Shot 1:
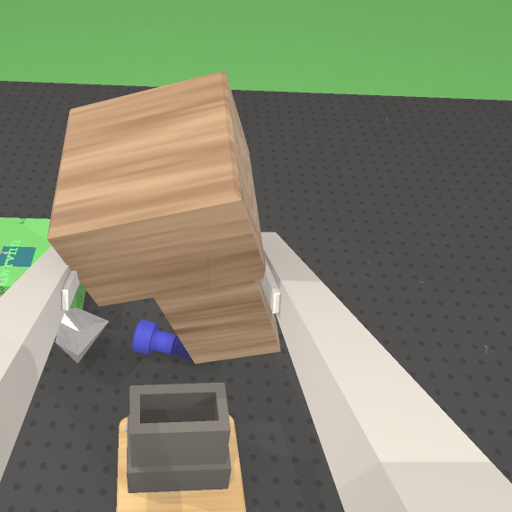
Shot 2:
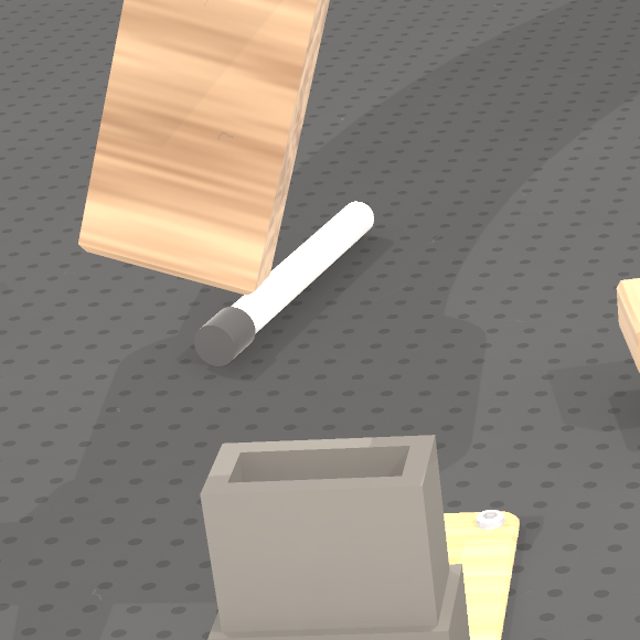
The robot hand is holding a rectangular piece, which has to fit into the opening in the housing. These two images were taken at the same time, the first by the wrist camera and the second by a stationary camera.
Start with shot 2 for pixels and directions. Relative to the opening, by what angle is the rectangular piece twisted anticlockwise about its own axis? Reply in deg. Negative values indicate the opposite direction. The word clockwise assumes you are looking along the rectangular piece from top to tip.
-3
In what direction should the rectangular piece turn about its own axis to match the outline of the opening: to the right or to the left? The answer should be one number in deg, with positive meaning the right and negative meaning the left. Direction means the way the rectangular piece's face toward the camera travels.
3
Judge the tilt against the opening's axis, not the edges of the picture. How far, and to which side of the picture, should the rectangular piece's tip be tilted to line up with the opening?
19° to the right
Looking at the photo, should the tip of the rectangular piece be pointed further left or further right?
It should be pointed further right.
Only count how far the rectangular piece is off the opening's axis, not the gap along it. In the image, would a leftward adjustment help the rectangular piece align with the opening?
No
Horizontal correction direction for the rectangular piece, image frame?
right
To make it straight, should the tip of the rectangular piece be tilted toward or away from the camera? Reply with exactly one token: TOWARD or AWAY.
AWAY
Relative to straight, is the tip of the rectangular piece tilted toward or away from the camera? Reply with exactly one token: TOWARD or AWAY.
TOWARD
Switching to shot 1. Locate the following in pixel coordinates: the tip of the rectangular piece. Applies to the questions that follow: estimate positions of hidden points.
(236, 343)
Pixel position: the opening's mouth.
(178, 407)
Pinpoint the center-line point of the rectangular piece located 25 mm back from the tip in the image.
(218, 306)
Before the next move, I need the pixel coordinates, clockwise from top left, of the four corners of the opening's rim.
(139, 394), (215, 391), (219, 420), (139, 423)
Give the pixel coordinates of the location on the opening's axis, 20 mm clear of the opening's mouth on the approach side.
(179, 377)
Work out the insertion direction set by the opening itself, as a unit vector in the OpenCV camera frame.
[-0.01, 0.78, 0.62]
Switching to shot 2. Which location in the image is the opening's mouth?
(319, 464)
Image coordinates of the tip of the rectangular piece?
(173, 266)
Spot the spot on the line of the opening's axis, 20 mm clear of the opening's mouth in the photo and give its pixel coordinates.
(305, 353)
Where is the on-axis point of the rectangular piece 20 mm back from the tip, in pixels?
(198, 146)
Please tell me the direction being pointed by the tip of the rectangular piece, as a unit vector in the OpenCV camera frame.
[-0.25, 0.91, 0.32]
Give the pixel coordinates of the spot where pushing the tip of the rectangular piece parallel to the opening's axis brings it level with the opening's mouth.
(205, 472)
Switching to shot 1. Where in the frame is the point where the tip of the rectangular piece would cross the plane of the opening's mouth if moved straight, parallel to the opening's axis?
(228, 401)
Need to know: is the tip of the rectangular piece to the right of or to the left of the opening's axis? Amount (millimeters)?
18 mm right
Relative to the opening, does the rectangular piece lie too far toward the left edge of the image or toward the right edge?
It lies too far toward the right edge.
